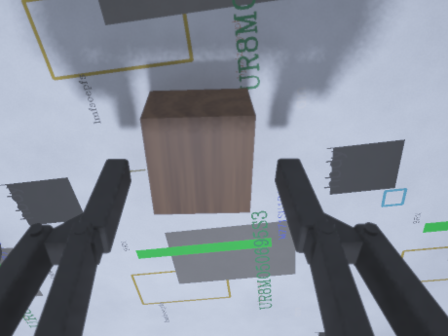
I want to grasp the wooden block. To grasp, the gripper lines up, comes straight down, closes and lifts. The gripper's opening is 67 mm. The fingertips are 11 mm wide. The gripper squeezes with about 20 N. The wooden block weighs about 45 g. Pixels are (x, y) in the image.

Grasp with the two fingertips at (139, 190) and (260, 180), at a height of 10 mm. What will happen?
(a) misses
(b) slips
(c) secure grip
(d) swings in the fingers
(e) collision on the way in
c
